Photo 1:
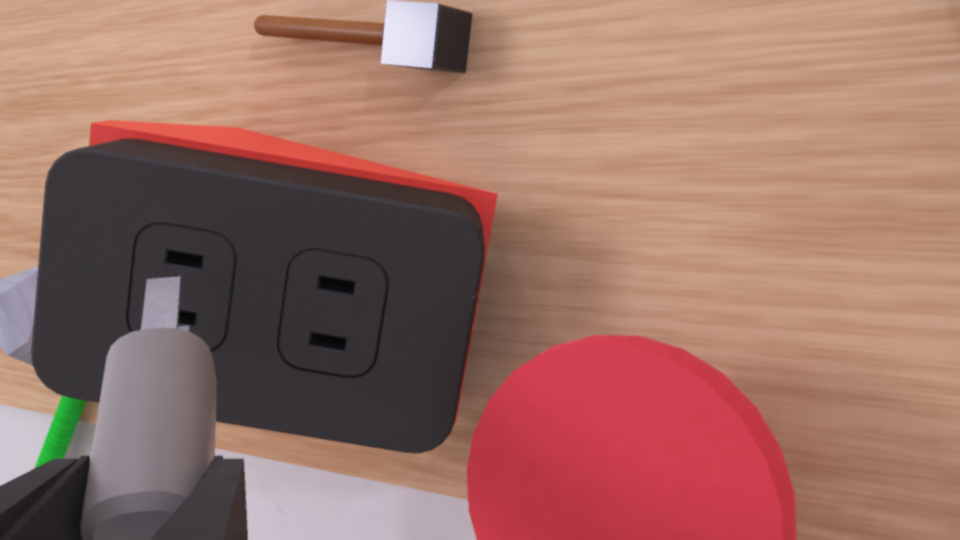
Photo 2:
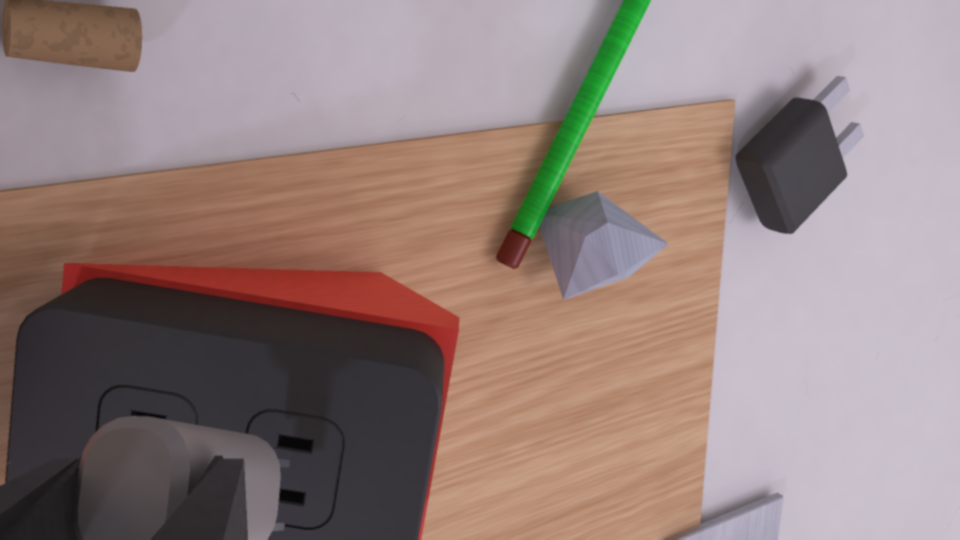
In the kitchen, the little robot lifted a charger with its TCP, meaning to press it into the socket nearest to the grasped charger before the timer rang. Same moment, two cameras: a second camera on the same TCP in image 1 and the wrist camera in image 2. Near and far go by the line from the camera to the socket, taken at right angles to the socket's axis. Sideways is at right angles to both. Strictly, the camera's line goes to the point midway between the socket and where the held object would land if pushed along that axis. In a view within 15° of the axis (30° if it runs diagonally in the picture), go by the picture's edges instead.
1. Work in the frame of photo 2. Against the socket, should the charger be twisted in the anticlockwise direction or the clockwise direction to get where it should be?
clockwise
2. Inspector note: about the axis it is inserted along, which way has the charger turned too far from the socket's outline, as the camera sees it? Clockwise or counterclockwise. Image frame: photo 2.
counterclockwise
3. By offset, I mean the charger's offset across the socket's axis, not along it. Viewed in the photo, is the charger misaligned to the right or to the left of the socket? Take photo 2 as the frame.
Left
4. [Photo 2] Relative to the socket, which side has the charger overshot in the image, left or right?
Left
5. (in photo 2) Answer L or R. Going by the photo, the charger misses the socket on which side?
L
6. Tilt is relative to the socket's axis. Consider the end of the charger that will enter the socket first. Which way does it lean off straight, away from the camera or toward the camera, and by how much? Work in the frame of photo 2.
Away from the camera, 20°
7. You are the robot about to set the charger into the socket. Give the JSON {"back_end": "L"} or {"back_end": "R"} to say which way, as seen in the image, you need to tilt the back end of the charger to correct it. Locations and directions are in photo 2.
{"back_end": "R"}
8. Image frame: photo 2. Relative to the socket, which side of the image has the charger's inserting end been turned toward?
Right
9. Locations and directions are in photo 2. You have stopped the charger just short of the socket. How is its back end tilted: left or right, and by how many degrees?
Left, 20°
